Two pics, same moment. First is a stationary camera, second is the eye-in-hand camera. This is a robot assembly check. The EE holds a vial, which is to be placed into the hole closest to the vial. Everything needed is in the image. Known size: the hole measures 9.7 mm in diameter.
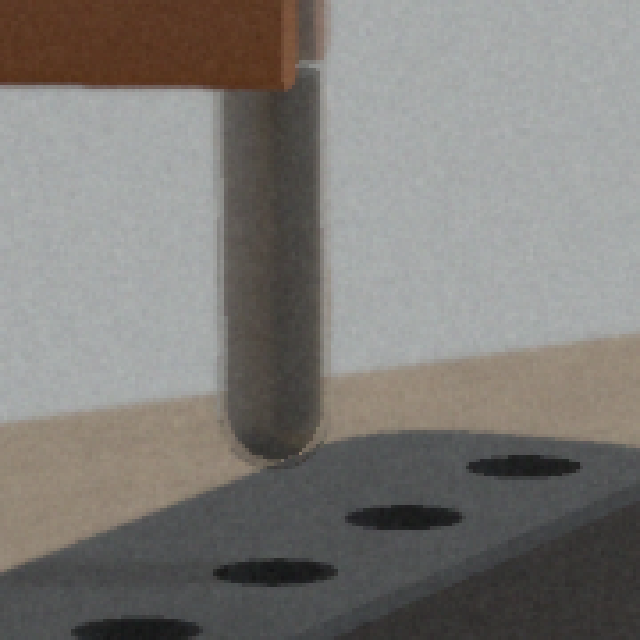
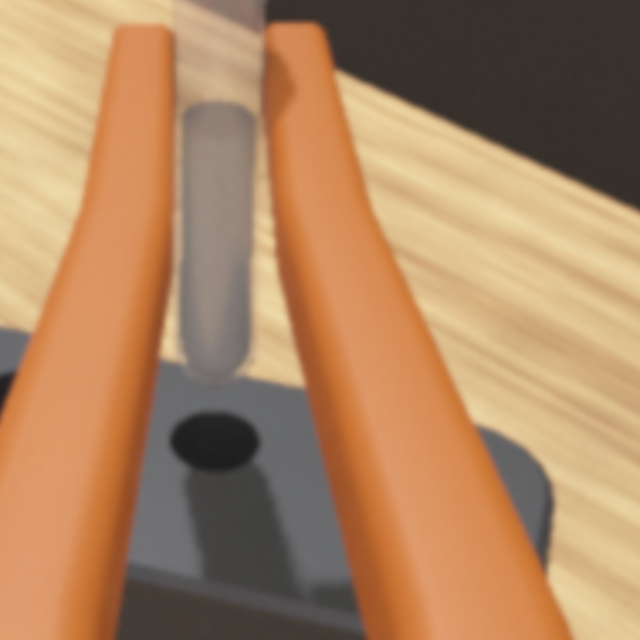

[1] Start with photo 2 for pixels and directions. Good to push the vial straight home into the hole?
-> Yes. It's lined up and straight, so push it straight in.
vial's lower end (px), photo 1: (275, 468)
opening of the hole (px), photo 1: (275, 572)
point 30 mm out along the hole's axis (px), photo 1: (271, 190)
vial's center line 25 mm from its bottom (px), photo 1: (271, 149)
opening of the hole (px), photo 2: (214, 440)
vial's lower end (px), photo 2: (215, 377)
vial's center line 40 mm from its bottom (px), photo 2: (219, 39)
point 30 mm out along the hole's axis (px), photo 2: (217, 200)
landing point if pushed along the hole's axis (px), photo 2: (214, 440)
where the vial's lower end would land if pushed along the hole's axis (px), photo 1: (276, 572)

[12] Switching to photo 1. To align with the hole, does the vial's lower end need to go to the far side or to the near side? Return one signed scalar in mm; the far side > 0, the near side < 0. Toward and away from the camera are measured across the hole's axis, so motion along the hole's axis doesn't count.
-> 0.0
